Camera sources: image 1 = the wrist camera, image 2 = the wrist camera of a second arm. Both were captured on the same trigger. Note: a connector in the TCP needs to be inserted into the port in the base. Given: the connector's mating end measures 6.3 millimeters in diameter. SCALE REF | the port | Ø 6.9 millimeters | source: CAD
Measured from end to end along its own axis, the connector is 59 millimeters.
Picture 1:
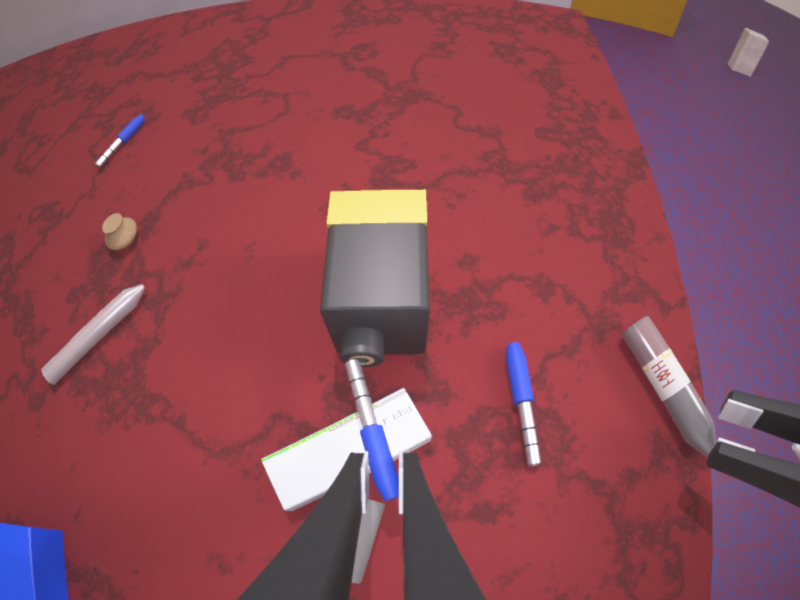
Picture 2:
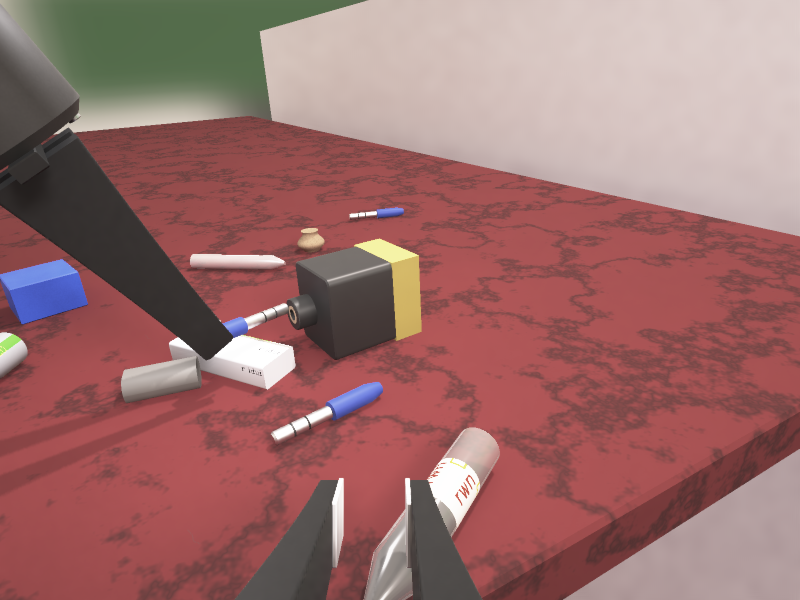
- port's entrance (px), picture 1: (361,360)
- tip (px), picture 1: (351,361)
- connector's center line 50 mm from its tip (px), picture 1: (385,477)
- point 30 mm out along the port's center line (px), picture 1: (359,430)
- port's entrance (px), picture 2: (292,314)
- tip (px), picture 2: (286,308)
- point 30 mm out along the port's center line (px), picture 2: (242,330)
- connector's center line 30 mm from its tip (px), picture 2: (242,325)
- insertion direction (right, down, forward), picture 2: [0.83, -0.26, 0.49]
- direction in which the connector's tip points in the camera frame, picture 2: [0.63, -0.28, 0.72]
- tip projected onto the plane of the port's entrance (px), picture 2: (289,307)
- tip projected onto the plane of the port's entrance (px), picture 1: (351,357)

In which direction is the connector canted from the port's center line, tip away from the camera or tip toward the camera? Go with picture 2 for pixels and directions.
away

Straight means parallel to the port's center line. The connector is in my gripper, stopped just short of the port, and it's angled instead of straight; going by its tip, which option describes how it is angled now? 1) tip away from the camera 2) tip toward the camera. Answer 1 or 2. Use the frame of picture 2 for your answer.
1

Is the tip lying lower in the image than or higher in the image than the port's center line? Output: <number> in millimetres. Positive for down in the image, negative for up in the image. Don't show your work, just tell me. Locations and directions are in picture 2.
-5

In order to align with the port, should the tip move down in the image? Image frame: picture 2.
yes

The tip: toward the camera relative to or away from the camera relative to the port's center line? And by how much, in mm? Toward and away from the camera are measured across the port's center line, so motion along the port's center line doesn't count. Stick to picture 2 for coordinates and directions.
away, 2 mm
